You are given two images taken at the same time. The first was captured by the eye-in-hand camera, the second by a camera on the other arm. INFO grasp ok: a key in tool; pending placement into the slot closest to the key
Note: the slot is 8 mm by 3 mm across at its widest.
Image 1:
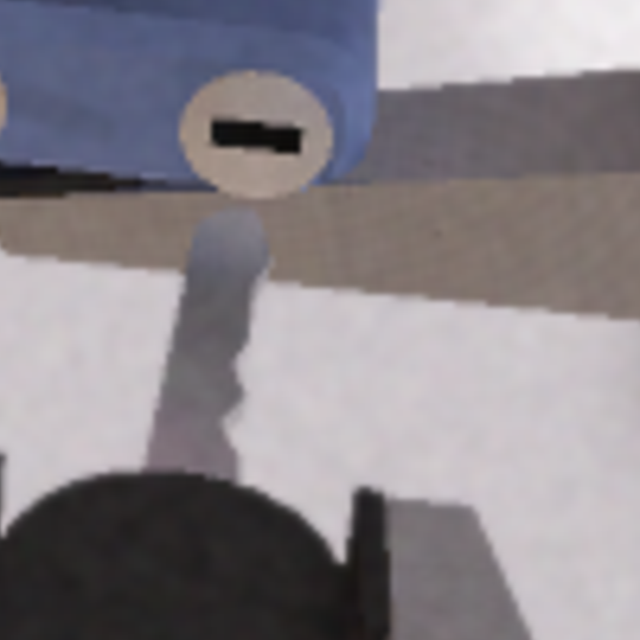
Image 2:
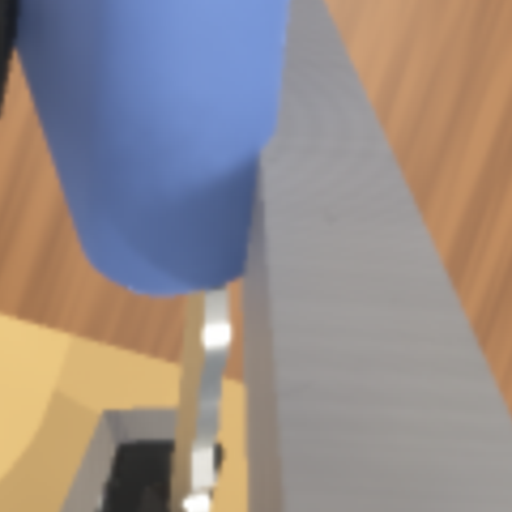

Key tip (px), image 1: (242, 219)
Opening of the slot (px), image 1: (256, 135)
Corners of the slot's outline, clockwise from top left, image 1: (211, 116), (303, 127), (299, 155), (209, 144)
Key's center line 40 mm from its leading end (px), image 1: (178, 550)
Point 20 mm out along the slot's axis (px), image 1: (239, 276)
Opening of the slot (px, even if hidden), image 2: (172, 237)
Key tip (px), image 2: (212, 282)
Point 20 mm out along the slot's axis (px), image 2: (160, 404)
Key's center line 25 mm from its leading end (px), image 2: (194, 472)
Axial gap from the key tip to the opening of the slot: 6.2 mm
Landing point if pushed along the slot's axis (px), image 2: (217, 229)
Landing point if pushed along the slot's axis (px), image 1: (247, 177)

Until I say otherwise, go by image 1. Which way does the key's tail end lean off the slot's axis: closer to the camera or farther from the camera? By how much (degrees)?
Farther, 0.5°

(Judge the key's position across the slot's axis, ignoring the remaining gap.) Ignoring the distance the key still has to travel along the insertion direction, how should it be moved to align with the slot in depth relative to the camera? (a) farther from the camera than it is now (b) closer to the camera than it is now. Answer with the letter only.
b

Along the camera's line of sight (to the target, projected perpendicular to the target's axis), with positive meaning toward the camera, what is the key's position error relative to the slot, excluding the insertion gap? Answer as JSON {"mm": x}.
{"mm": -4.6}

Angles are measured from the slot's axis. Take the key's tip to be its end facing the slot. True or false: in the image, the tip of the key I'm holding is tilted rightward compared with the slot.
True

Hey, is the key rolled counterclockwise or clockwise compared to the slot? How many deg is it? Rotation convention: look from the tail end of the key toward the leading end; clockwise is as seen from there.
0.0°
